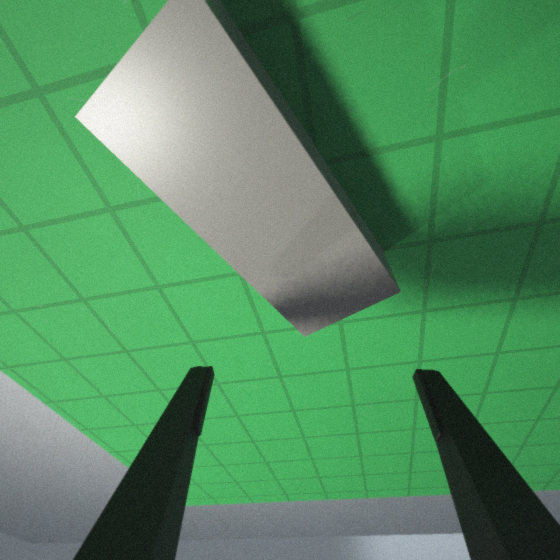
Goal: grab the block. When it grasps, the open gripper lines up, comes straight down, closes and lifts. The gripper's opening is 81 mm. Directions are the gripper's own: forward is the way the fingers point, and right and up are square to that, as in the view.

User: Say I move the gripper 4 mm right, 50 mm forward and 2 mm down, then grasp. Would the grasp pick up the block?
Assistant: No.

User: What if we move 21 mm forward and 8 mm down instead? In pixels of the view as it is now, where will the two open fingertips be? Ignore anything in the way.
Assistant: (224, 342) and (395, 344)

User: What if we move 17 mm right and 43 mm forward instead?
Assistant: (262, 299) and (420, 300)
